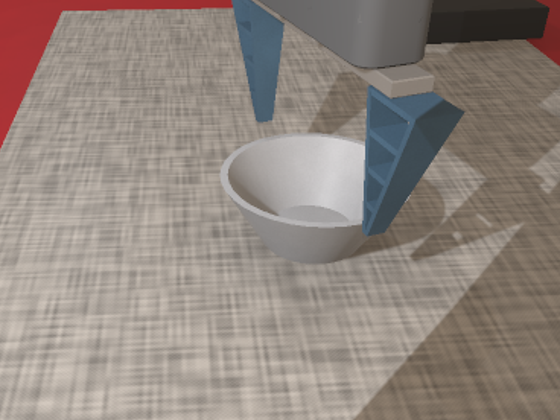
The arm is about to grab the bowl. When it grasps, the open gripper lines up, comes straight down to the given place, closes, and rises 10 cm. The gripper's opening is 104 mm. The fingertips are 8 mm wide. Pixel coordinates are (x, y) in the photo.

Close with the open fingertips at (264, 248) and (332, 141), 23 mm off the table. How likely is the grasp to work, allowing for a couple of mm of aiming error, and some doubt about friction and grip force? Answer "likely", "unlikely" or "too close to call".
likely
